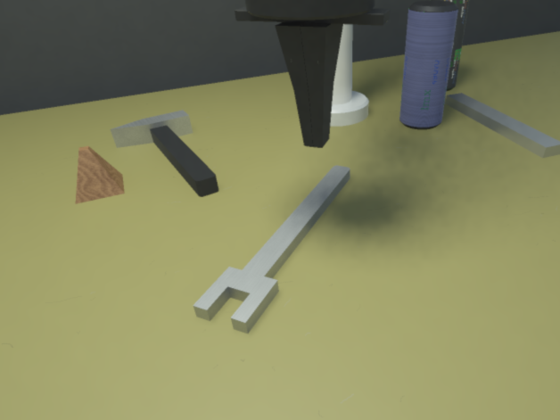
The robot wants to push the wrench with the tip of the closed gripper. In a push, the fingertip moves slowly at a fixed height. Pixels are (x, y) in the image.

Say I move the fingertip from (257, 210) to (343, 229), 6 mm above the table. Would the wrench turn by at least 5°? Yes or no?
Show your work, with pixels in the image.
In the image, it goes mostly right.
The center of mass is at (290, 234).
The push's line passes above the center of mass.
Pushing right, above the center of mass, turns it clockwise.
Answer: Yes
